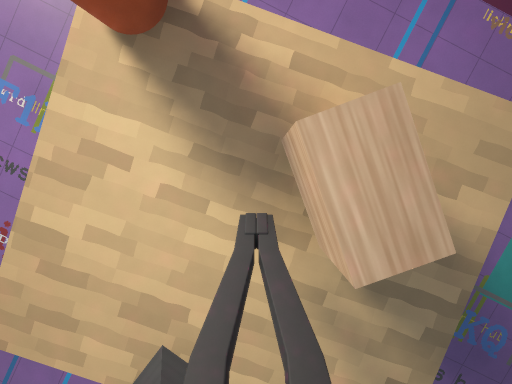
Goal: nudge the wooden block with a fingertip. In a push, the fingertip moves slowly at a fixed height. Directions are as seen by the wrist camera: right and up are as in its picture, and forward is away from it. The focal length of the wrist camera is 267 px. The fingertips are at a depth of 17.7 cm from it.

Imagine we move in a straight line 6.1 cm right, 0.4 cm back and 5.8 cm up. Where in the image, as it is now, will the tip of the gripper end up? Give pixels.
(351, 131)

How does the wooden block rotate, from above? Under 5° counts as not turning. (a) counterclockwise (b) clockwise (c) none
b
